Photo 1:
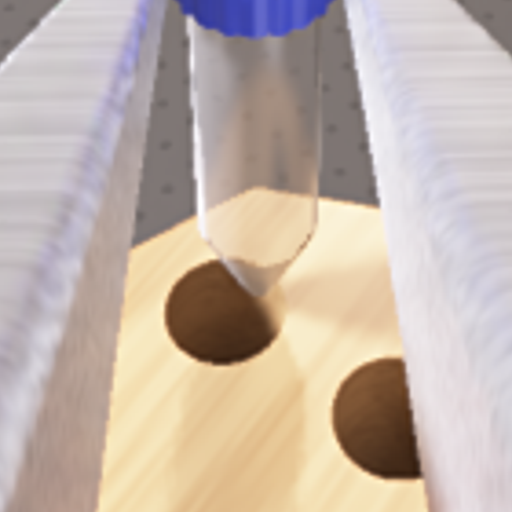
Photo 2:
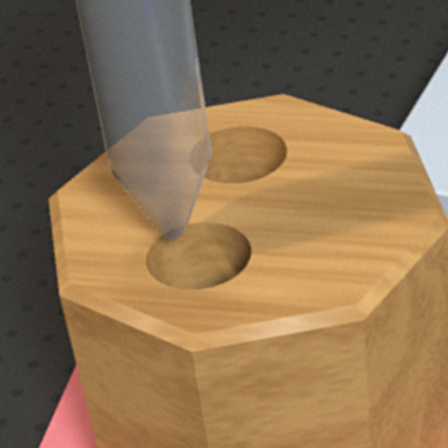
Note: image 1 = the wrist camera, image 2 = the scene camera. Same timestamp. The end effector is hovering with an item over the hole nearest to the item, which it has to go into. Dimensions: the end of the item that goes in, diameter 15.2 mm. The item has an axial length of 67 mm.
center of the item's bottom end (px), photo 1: (259, 284)
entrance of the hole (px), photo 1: (225, 309)
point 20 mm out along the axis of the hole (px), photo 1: (218, 208)
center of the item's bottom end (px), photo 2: (173, 232)
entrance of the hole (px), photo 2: (198, 255)
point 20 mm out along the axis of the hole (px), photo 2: (181, 146)
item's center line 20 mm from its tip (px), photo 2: (153, 121)
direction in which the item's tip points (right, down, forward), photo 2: [0.08, 0.72, 0.69]
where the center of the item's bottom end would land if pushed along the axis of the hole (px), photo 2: (175, 243)
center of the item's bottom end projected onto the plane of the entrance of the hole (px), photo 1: (259, 294)
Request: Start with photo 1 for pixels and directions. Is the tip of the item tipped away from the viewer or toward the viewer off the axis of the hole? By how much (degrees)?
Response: 0°
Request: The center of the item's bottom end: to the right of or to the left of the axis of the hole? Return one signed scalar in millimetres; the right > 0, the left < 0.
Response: +4.7
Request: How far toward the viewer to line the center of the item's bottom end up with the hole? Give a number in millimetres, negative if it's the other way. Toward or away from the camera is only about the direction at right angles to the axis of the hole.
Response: +1.9
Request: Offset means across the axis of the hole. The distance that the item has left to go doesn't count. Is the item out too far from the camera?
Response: Yes
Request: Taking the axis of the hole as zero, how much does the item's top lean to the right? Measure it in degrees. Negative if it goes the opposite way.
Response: +1
